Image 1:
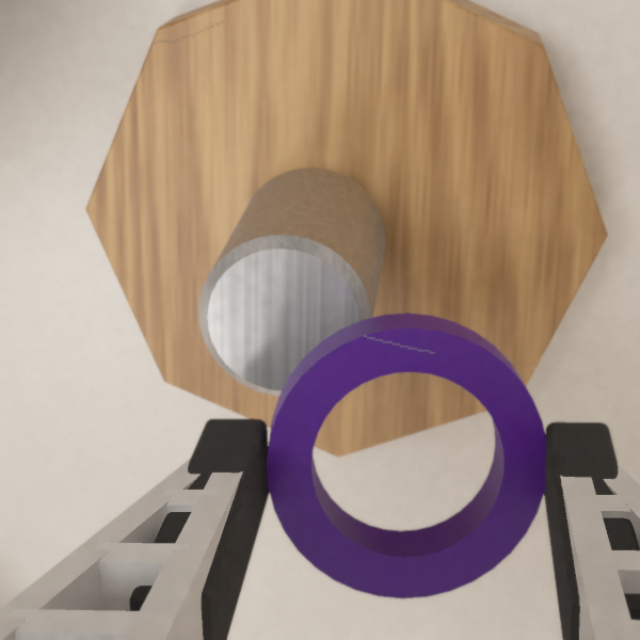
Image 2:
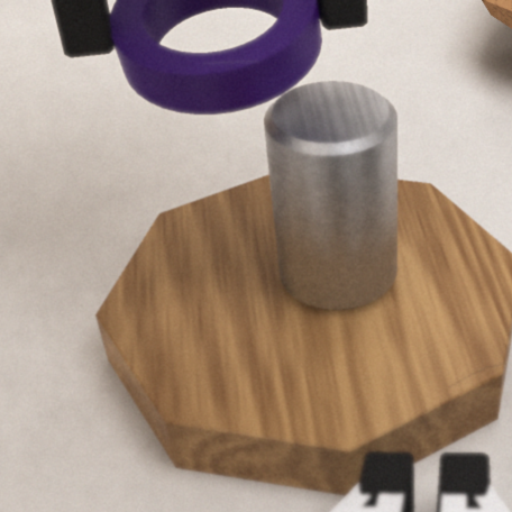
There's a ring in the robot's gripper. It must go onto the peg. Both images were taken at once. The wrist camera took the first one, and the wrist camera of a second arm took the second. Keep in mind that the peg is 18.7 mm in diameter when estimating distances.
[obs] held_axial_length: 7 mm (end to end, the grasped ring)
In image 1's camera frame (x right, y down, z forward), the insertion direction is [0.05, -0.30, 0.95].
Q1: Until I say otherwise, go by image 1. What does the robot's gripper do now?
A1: Swing the ring's rear end 4 degrees left and 10 degrees away from the camera, pivoting on its leading end. Move the ring 15 mm left and 9 mm toward the camera. Then guide it straight on.
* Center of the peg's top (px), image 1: (283, 321)
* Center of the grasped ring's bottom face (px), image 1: (403, 443)
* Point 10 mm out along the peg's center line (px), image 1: (270, 358)
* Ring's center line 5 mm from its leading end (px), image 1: (407, 459)
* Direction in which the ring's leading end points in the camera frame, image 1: [-0.06, -0.16, 0.99]
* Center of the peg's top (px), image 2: (330, 110)
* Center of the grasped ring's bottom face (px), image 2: (223, 49)
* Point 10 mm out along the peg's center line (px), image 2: (327, 45)
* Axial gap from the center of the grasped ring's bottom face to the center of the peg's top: 5 mm
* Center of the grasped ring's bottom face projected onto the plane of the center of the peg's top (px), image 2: (227, 79)
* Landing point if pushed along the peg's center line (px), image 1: (405, 422)
